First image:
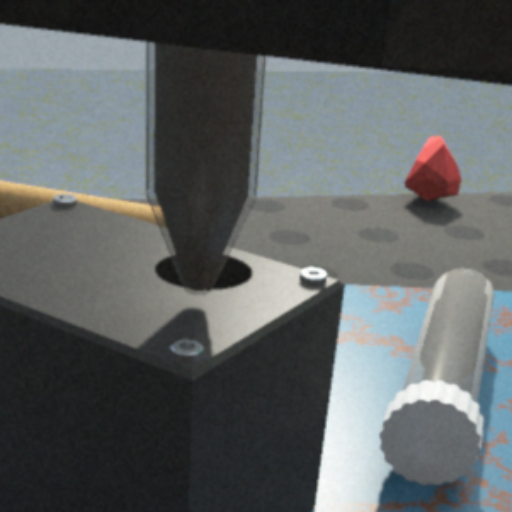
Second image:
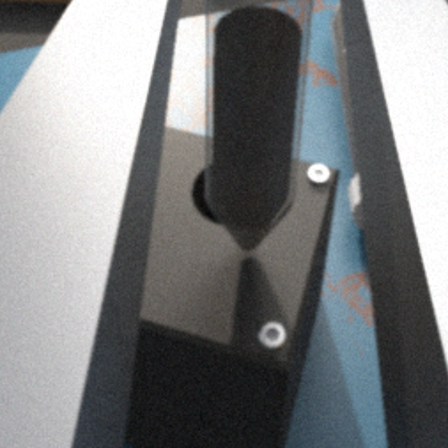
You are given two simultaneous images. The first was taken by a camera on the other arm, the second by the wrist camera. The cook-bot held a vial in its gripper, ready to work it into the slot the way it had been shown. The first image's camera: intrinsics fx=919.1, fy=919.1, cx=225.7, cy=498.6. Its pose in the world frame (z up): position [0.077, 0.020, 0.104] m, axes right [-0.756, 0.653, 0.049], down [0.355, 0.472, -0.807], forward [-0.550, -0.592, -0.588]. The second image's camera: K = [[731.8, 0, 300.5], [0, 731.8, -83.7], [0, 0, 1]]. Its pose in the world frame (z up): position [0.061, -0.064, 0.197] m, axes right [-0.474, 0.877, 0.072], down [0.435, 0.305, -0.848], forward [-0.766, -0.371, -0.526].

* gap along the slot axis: 3.0 mm
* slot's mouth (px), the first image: [203, 270]
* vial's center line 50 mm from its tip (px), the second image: [254, 99]
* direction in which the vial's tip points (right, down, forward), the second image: [-0.07, 0.86, 0.51]
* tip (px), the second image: [248, 241]
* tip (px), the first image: [197, 290]
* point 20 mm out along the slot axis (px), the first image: [207, 182]
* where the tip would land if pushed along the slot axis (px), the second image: [248, 248]
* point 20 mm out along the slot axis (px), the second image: [233, 141]
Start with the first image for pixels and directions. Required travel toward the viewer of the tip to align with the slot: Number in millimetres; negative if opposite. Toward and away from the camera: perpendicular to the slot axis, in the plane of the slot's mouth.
-18.4
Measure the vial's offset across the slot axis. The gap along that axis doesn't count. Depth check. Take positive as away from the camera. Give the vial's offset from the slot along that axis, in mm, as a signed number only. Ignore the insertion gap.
-18.4
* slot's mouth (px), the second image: [232, 190]
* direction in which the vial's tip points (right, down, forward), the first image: [-0.05, 0.82, 0.57]
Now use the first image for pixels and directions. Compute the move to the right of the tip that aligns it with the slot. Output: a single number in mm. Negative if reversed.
+1.2
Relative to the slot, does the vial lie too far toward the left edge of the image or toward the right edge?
It lies too far toward the left edge.
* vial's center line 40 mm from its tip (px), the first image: [205, 86]
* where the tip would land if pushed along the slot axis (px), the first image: [197, 303]
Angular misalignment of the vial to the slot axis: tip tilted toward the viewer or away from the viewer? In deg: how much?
toward, 1°
